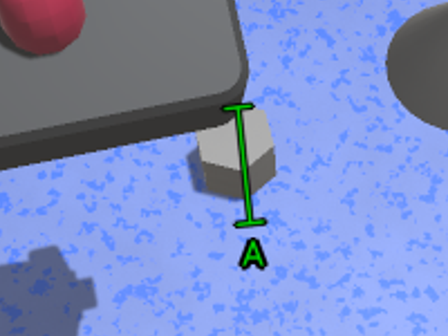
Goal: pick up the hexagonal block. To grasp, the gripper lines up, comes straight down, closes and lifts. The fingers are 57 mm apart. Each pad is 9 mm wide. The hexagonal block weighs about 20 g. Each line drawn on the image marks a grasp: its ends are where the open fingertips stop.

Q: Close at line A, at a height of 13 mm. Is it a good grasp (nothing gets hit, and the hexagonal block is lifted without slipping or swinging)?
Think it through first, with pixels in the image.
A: Open fingertips: (237, 107) and (250, 223)
Way in: clear.
The fingers overlap it by 14 mm from their tips.
Width at the pads: 34 mm
Once gripped, the pads press on it about 5° from head-on.
Weight: about 20 g
Center of mass: (235, 150), 3 mm horizontally from the middle of where it's gripped
The pads can hold that.
Answer: Yes.
